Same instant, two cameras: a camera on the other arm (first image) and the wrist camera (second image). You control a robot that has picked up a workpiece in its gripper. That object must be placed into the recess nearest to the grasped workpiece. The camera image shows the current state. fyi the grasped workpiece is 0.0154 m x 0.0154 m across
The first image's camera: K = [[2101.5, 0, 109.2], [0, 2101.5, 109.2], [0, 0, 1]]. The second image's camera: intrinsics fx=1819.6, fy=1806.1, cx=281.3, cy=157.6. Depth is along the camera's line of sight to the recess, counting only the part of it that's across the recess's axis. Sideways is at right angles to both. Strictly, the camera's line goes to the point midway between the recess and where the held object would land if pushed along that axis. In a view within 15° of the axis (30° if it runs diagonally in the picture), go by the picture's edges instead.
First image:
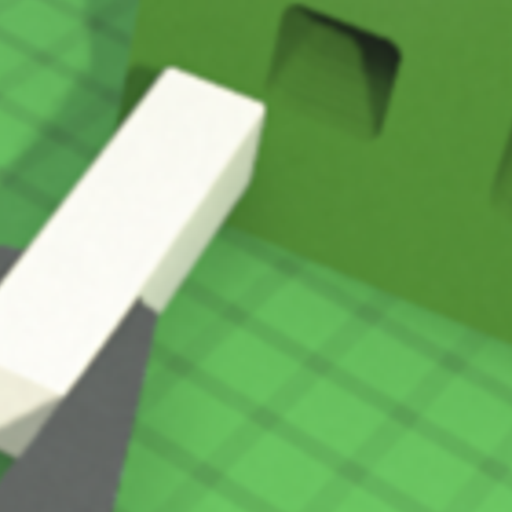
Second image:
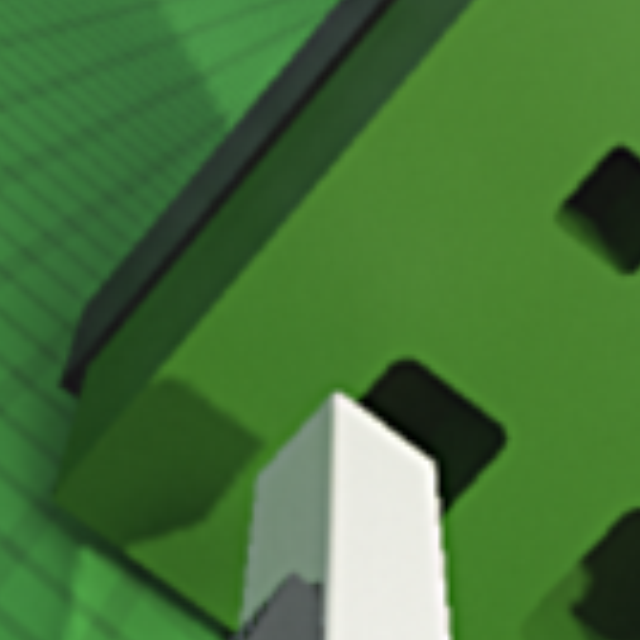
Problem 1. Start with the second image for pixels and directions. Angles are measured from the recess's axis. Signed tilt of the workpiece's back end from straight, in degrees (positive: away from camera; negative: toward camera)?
+3°
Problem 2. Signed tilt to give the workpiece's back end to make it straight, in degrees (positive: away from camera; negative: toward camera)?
-3°
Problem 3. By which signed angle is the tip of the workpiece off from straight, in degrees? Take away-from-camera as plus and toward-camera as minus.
-3°
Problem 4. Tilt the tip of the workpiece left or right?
Left
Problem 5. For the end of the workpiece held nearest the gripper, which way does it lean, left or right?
left
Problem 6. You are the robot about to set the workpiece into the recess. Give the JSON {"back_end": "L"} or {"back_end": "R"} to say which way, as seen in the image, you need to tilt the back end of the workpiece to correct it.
{"back_end": "R"}
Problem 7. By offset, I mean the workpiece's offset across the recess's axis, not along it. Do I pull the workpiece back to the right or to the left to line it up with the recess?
right
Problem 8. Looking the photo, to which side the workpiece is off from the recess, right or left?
Left
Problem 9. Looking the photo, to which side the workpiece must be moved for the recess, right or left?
Right
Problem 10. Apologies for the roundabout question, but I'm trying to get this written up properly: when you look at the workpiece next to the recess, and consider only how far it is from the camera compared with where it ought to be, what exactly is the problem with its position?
It's too close to the camera
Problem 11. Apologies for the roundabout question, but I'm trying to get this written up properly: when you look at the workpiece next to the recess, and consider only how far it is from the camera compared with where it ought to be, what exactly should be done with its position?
Move it farther from the camera
